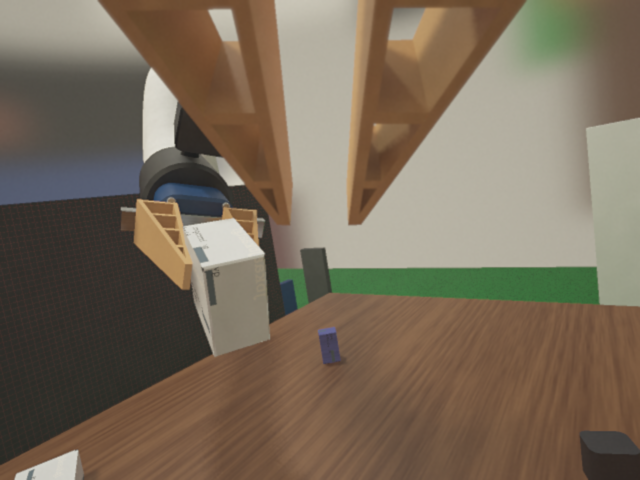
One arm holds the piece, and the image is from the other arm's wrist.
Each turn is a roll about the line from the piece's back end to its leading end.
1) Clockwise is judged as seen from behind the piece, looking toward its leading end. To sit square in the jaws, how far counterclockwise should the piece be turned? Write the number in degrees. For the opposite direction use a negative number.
14

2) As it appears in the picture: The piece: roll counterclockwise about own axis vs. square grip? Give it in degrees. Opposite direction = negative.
14

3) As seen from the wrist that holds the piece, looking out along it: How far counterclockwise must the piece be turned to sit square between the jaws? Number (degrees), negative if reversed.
14

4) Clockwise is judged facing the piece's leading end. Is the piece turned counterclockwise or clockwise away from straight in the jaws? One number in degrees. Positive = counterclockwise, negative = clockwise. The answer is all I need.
14
